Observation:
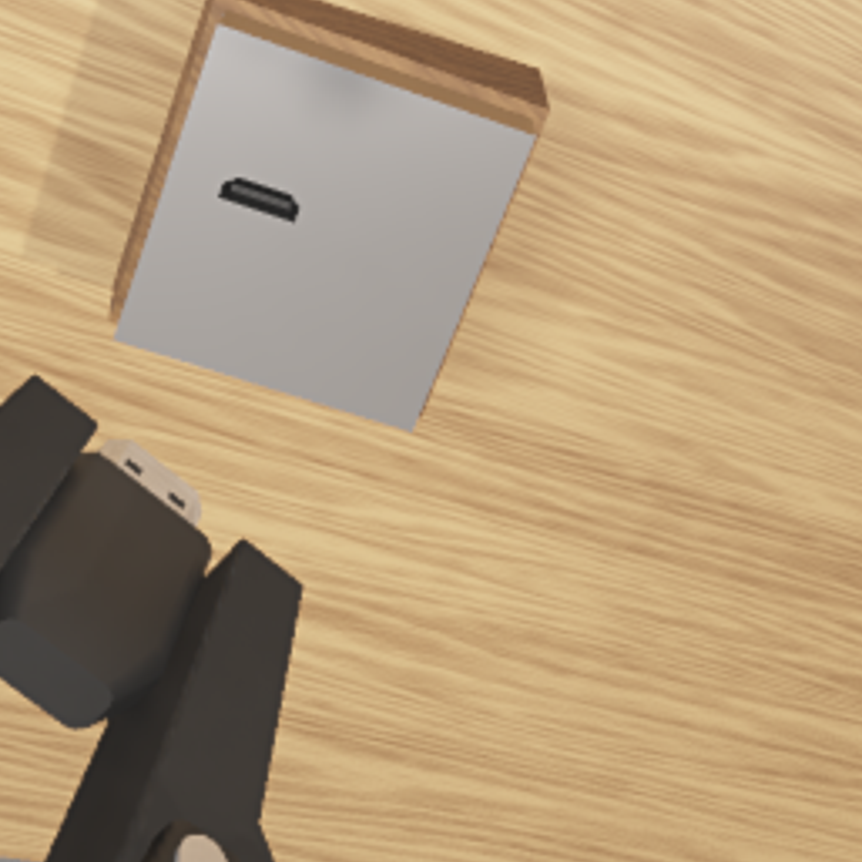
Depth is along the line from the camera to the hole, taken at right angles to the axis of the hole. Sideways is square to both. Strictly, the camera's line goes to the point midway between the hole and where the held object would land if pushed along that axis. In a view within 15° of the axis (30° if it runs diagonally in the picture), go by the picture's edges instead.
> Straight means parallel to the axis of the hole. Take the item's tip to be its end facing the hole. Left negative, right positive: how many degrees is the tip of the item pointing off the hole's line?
5.2°
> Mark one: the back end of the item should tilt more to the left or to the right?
right
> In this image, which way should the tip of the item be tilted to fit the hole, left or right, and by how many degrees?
Left, 5.2 degrees
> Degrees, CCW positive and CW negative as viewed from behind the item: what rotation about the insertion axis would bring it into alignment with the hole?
20.9°
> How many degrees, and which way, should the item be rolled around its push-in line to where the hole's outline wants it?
20.9° counterclockwise.
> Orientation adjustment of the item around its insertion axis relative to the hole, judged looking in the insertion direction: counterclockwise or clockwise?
counterclockwise
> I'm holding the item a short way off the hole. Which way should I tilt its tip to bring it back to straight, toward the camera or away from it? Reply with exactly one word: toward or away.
toward
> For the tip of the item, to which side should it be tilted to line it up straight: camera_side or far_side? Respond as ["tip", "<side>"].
["tip", "camera_side"]
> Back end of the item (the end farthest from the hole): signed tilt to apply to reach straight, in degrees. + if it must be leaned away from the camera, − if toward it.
3.7°
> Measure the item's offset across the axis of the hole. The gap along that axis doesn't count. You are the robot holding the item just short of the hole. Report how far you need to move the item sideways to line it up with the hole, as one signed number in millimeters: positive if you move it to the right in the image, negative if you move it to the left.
+1.1 mm
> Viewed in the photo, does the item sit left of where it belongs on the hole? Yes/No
Yes
